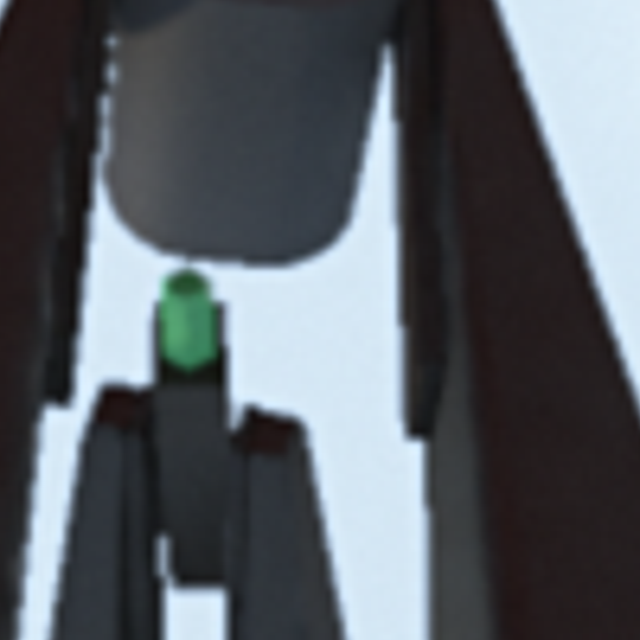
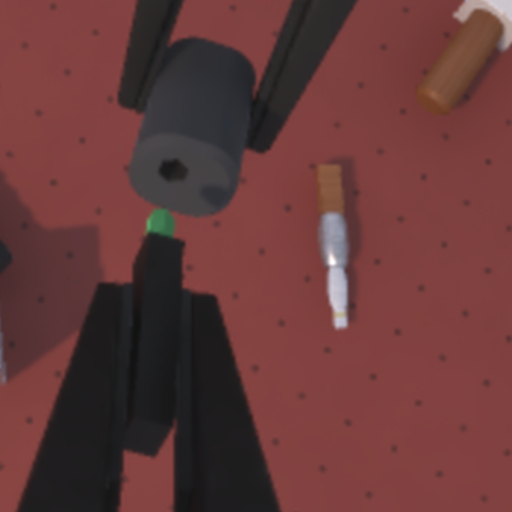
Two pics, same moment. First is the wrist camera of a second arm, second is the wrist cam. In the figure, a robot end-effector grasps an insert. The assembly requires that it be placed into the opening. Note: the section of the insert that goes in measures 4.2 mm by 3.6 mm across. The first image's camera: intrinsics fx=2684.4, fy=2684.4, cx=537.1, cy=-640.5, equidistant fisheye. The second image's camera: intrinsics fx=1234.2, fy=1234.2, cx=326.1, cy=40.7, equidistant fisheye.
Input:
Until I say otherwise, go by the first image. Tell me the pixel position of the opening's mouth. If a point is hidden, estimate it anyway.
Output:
x=199, y=199

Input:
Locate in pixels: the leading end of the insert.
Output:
x=186, y=282

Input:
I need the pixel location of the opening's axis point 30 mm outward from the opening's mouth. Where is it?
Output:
x=170, y=426

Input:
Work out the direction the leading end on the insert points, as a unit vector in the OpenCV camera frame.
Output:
[0.07, -0.80, -0.59]

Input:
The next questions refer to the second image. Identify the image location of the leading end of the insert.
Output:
x=161, y=215

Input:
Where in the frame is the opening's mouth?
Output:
x=173, y=171

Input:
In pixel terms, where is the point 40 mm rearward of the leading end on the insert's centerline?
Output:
x=144, y=435

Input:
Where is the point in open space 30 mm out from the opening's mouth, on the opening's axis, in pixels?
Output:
x=140, y=311

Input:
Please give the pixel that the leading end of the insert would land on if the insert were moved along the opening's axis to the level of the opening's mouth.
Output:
x=171, y=171

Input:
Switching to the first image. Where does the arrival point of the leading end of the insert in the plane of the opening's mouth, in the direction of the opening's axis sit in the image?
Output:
x=196, y=197

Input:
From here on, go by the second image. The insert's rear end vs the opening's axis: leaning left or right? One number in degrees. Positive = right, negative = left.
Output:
+5.7

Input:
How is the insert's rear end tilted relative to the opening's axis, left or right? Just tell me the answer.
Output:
right

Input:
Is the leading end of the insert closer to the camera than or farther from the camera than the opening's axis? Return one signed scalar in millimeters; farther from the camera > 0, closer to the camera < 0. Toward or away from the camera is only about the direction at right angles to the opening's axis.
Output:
+0.1

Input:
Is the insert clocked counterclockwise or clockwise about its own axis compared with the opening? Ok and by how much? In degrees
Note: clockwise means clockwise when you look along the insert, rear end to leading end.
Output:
Unclear from this view: probably between 14.0° clockwise and 16.0° counterclockwise. A closer look or another angle would help.

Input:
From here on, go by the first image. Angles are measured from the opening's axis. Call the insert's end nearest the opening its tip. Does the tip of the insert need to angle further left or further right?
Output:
Further right

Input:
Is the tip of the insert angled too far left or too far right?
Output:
Too far left
